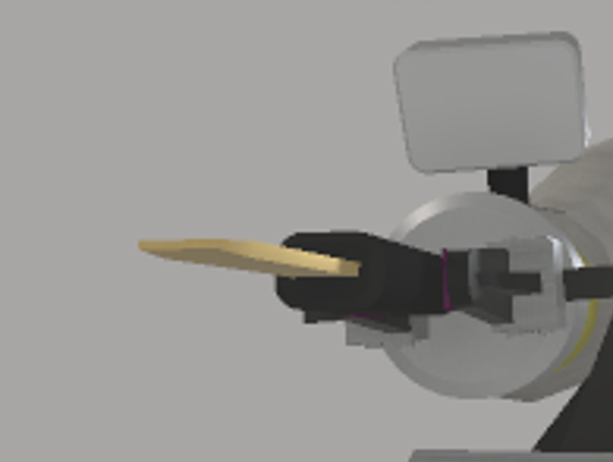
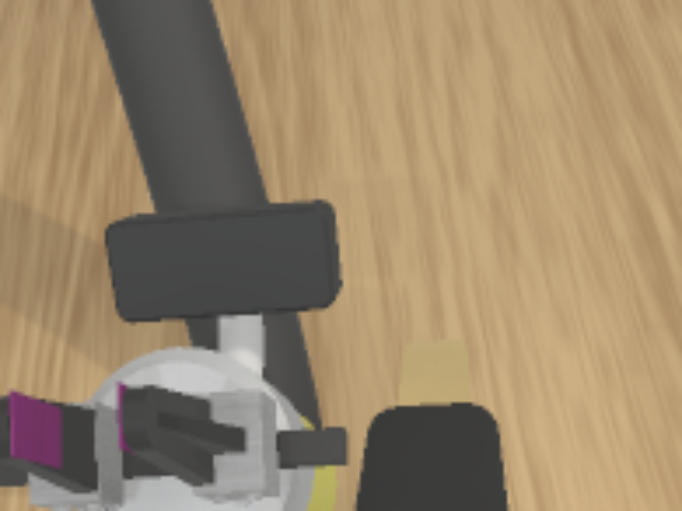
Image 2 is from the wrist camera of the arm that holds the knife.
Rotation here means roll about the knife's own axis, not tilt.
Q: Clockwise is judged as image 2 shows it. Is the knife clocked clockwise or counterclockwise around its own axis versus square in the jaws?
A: Counterclockwise
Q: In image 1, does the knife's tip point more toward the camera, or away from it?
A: Toward
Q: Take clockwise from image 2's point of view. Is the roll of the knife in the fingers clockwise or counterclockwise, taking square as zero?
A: Counterclockwise
